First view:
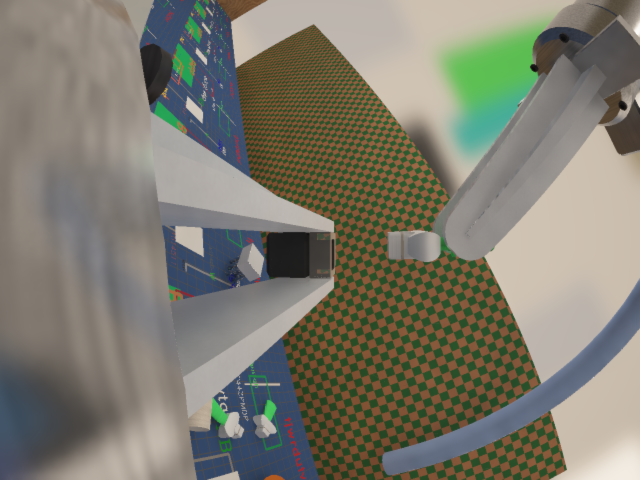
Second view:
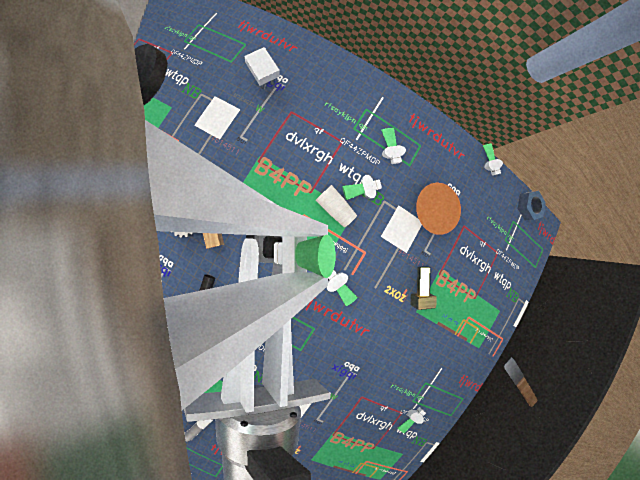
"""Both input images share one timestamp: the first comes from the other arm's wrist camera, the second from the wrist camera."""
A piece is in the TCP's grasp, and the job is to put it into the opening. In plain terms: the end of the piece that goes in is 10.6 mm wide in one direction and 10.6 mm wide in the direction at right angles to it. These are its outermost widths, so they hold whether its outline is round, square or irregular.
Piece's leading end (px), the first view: (388, 245)
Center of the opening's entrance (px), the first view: (333, 254)
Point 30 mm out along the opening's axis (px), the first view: (405, 254)
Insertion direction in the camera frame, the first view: [-0.99, 0.00, 0.16]
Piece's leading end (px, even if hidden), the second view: (283, 252)
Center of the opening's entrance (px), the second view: (273, 247)
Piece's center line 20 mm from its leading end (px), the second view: (300, 254)
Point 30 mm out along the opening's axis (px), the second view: (296, 246)
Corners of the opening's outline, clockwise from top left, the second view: (264, 236), (283, 237), (282, 258), (263, 257)
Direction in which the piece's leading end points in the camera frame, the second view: [-0.49, 0.00, 0.87]
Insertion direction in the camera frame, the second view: [-0.51, 0.02, 0.86]
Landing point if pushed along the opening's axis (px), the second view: (266, 252)
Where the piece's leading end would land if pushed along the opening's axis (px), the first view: (332, 245)
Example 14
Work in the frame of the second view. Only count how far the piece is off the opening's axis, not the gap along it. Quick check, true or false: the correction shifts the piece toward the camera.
False
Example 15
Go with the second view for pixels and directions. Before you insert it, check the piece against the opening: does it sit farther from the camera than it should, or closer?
Closer
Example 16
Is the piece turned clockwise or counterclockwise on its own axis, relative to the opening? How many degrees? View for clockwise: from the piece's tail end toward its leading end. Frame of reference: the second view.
3.5° counterclockwise
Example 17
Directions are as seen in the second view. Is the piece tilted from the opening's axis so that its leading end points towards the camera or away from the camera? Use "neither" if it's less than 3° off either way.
neither
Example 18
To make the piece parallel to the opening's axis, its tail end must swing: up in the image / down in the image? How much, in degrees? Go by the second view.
1.2° up
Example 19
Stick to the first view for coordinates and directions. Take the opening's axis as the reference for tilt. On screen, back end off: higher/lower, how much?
Higher, 1.7°
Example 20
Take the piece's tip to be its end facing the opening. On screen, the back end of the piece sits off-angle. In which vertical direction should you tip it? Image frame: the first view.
Down
